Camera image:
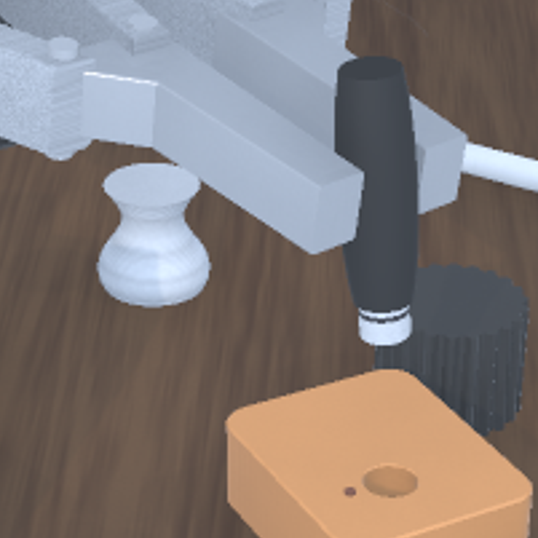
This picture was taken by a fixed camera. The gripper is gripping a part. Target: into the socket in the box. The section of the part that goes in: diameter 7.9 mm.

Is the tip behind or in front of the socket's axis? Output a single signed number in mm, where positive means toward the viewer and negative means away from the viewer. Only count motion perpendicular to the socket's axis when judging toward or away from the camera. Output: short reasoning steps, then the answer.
Tip at (385, 333), socket at (390, 480)
Gap along the axis ≈ 27.2 mm
Pushed straight in, it lands at (378, 478)
Its miss has a component of 1.7 px away from the viewer
Scale that way ≈ 3.47 px/mm
Offset = 1.7 / 3.47 = 0.5 mm
Answer: -0.5
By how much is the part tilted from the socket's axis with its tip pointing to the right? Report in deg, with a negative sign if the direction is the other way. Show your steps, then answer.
Tip at (385, 333)
30 mm back along its center line: (375, 153)
If it were straight, that would be at (393, 157)
The difference has a component of 18.5 px to the left
At about 6.8 px/mm, that's 18.5 / 6.8 = 2.7 mm
Its rear end leans asin(2.7 / 30) = 5° that way, so its tip points to the right
Answer: 5
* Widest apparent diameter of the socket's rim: 55 px
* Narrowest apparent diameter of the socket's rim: 31 px
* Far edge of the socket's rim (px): (391, 465)
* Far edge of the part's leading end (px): (386, 321)
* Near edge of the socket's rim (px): (389, 496)
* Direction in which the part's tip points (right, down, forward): [0.06, 0.84, 0.54]
